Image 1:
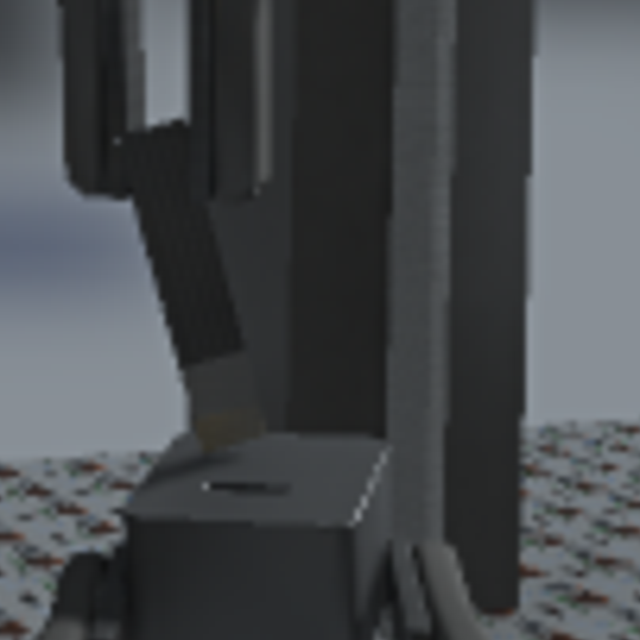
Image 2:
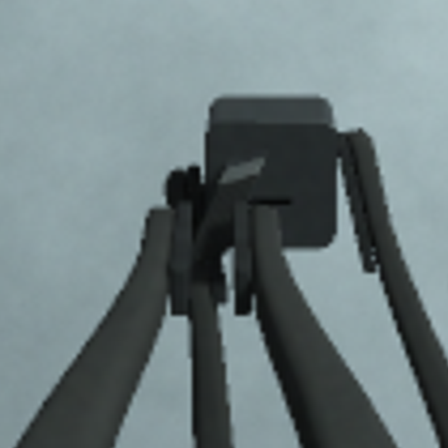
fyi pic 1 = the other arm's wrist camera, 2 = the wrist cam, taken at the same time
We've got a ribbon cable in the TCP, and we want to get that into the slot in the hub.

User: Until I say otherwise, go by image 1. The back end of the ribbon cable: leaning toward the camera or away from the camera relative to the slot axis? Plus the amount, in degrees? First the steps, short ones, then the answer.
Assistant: If it were straight, the ribbon cable would be seen about 69° from end-on
It's seen about 65° from end-on
Its back end leans 69 - 65 = 4° toward the camera, so its tip points away from the camera
So: Toward, 4 degrees
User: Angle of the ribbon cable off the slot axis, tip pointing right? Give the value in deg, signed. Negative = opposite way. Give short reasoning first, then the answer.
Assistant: Tip at (235, 443)
30 mm back along its center line: (163, 182)
If it were straight, that would be at (220, 168)
The difference has a component of 57.0 px left
At about 9.88 px/mm, that's 57.0 / 9.88 = 5.8 mm
Its back end leans asin(5.8 / 30) = 11° that way, so its tip points right
So: 11
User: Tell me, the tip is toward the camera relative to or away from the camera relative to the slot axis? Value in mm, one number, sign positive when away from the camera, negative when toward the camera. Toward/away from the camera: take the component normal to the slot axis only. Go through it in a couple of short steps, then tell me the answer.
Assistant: Image 1: tip at (235, 443), slot at (247, 487)
Image 2: tip at (248, 154), slot at (268, 204)
Let g be the gap along the axis, d the offset away from image 1's camera, and s the offset to the right in image 1
s ≈ -1.1 mm
In image 1 it looks 4.7 mm out along the axis: 0.93 g + 0.38 d = 4.7
In image 2 it looks -8.7 mm out along the axis: 0.36 g - 0.91 d - 0.22 s = -8.7
Solving: g = 0.9 mm, d = 10.2 mm
So: 10.2
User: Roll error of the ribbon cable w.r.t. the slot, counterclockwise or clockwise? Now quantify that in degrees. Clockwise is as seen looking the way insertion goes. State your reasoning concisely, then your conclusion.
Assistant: Across its tip, its midline runs from (202, 453) to (267, 434)
Matched to the slot, that would run from (202, 447) to (267, 439)
So it's rolled about 22° counterclockwise
So: Counterclockwise, 22 degrees
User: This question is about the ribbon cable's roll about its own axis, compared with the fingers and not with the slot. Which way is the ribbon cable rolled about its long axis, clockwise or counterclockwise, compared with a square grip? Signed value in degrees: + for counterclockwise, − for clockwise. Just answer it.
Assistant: 23
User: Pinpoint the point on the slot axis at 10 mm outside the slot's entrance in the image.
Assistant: (242, 393)
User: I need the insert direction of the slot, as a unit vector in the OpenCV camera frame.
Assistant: [0.05, 0.98, 0.21]
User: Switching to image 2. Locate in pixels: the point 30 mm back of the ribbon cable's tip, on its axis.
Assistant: (213, 239)
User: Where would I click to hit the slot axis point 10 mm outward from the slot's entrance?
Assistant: (268, 225)
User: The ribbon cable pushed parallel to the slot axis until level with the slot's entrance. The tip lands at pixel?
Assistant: (248, 153)
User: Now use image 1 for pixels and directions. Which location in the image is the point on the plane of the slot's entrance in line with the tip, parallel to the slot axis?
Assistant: (235, 451)
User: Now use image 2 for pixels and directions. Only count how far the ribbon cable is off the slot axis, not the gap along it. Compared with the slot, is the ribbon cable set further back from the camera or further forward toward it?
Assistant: Further forward
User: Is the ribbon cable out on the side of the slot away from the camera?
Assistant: No
